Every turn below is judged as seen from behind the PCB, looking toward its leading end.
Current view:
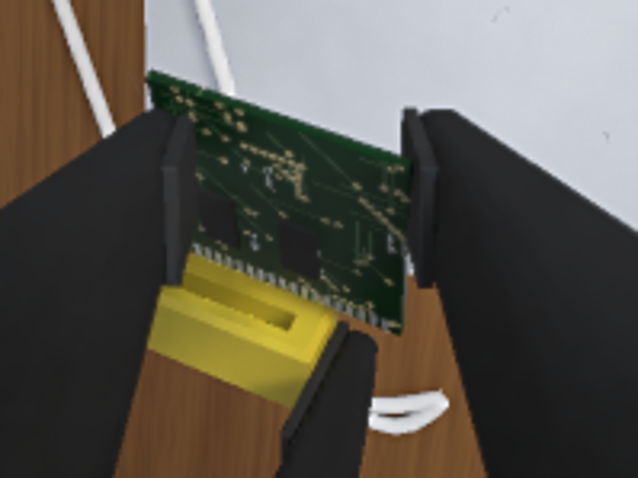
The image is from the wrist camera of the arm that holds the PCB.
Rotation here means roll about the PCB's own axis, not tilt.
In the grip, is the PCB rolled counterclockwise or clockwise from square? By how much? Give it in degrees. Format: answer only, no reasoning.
Clockwise, 25 deg

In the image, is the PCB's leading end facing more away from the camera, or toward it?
Away

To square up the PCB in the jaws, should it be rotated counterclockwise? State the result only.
Yes
